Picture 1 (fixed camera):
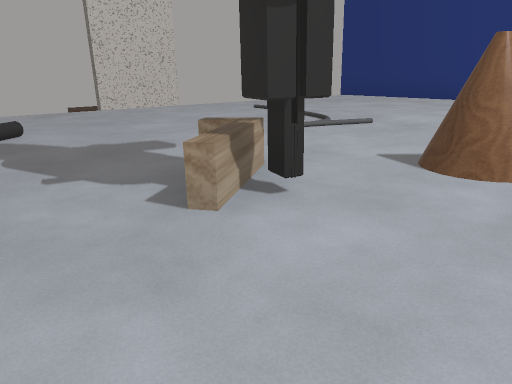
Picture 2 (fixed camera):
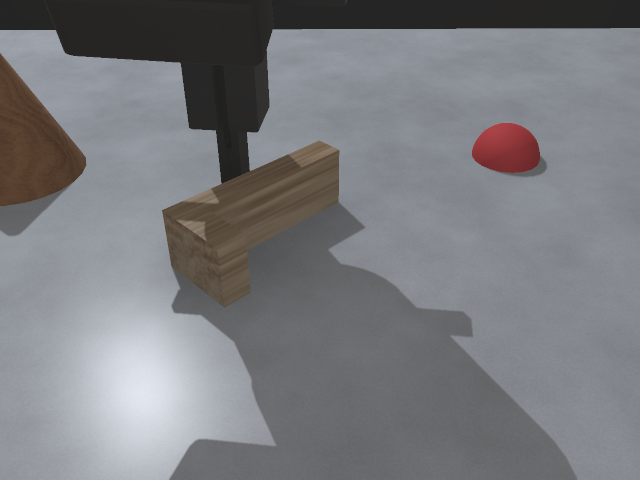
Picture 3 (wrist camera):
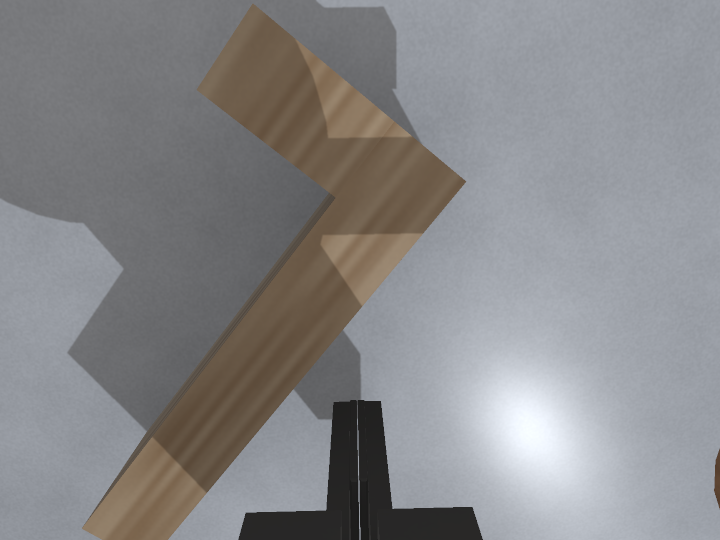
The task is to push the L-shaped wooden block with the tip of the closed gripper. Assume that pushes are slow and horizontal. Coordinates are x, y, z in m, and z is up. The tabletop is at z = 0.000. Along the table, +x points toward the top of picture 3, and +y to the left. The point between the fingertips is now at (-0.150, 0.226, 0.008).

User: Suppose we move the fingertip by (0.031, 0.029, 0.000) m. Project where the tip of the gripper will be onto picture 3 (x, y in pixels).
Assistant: (216, 304)

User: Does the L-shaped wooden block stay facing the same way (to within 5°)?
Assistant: No
